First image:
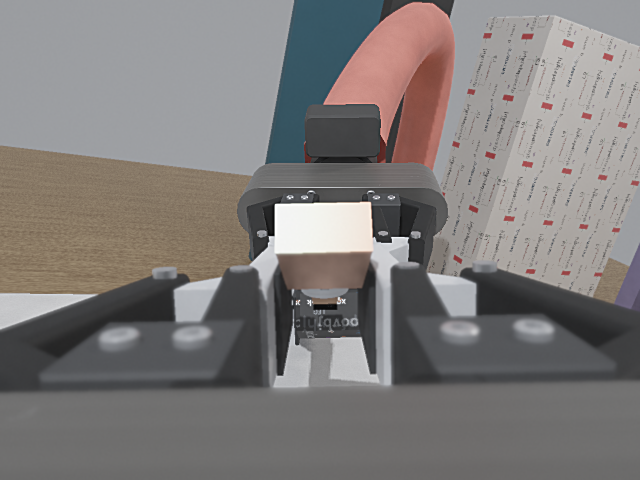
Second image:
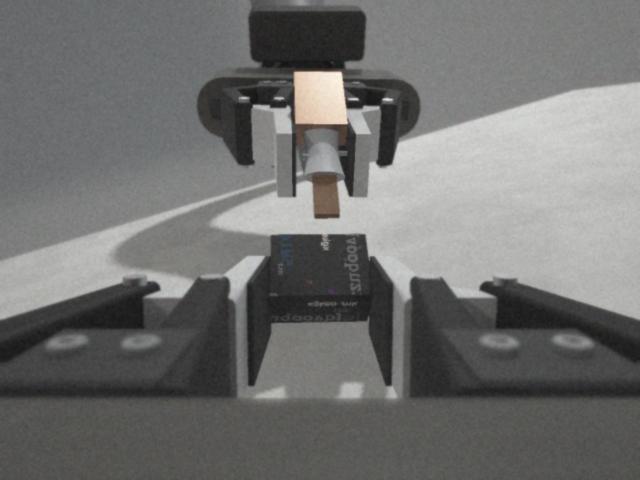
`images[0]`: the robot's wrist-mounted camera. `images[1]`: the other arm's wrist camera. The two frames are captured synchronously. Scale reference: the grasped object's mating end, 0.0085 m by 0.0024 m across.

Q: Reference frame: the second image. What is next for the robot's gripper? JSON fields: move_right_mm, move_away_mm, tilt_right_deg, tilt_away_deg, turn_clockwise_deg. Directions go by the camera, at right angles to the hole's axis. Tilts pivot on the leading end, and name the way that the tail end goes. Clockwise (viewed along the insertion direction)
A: {"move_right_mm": 0.0, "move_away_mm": -0.1, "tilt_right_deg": 0, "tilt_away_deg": 0, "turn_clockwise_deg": 0}

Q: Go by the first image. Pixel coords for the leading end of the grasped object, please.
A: (325,300)

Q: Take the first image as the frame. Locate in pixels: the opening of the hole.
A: (325,306)

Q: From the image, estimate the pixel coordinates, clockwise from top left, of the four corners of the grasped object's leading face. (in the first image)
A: (313,297), (336,297), (336,303), (313,304)

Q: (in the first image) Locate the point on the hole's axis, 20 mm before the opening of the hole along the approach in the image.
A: (324,295)

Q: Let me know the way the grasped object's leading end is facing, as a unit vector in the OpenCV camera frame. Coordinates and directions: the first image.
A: [0.01, 0.31, 0.95]

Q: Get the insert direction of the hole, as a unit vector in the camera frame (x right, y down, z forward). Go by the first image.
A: [0.01, 0.31, 0.95]

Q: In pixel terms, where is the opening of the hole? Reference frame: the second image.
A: (329,243)

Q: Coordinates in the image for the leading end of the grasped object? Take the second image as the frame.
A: (327,216)

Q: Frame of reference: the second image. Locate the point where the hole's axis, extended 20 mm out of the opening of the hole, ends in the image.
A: (325,197)

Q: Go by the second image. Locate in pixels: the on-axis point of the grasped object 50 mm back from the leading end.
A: (320,120)

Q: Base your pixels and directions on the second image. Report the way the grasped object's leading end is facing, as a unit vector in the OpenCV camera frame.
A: [0.05, 0.78, -0.63]

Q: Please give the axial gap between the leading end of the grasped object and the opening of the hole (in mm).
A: 11.5 mm

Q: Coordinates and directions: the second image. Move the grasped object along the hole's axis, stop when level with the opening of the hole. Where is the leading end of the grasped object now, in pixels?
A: (329,244)

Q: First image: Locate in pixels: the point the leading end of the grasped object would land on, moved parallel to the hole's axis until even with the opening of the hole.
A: (325,306)
